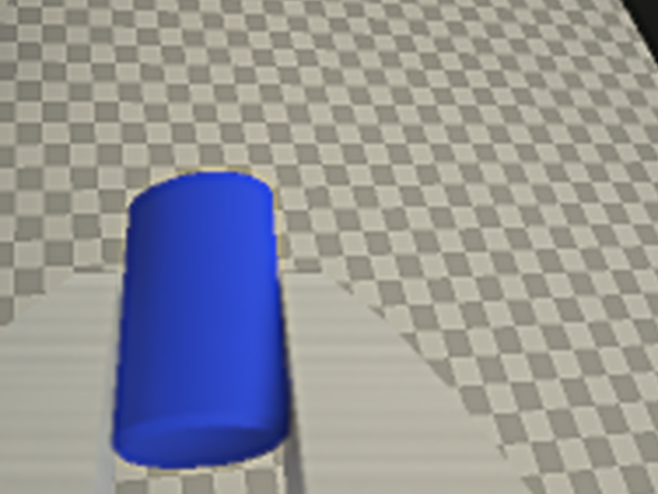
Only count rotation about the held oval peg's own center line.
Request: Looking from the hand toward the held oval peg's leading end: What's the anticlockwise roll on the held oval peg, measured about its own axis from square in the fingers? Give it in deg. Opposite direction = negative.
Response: 17.7
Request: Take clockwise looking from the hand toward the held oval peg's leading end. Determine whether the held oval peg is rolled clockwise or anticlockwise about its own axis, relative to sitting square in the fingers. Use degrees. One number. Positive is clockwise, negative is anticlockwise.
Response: -17.7
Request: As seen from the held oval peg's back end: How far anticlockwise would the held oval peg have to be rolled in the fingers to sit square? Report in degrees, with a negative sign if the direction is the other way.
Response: -17.7
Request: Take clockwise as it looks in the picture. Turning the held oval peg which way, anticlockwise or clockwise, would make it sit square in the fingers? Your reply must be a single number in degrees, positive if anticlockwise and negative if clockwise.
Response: -17.7
